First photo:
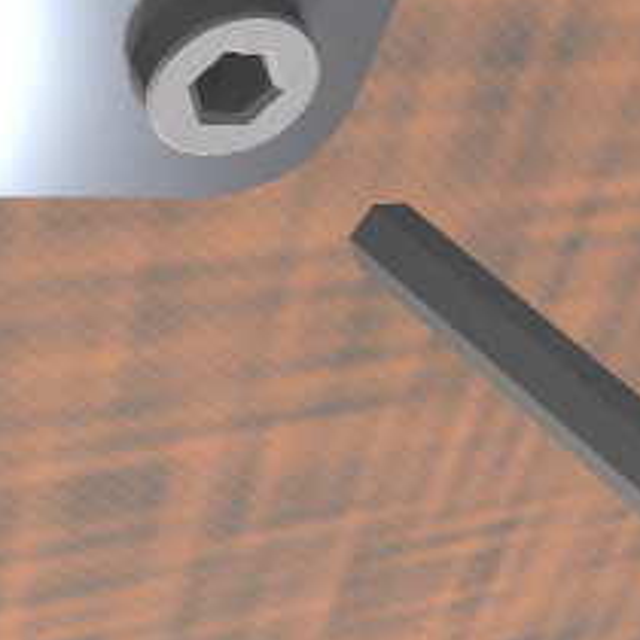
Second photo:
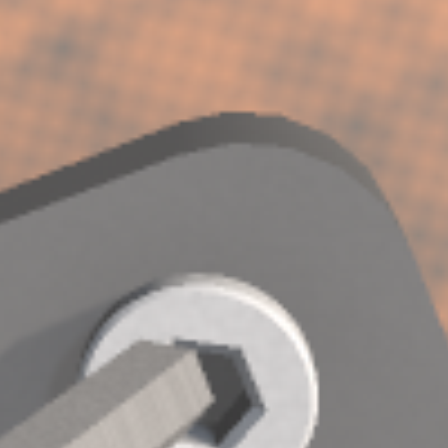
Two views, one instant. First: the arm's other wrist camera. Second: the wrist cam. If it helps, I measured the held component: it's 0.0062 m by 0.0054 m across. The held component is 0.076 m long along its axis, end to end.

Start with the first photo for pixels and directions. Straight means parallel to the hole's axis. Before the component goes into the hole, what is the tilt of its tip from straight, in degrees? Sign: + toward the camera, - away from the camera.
-7.8°
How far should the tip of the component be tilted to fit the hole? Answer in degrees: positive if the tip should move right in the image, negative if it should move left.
+13.2°
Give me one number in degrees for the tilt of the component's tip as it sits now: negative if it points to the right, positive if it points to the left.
+13.2°
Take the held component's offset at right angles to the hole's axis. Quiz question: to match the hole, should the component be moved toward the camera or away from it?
Toward it
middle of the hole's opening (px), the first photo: x=237, y=88
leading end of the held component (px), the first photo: x=379, y=232
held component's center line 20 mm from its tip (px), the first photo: x=533, y=363
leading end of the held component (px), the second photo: x=161, y=388
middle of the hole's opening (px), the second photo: x=196, y=400
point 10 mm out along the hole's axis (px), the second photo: x=197, y=436
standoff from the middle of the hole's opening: 17 mm
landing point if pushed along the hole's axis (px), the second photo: x=162, y=330
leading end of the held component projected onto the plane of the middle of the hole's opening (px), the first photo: x=293, y=88
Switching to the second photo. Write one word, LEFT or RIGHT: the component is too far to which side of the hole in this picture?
LEFT
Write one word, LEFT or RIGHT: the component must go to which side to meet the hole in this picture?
RIGHT
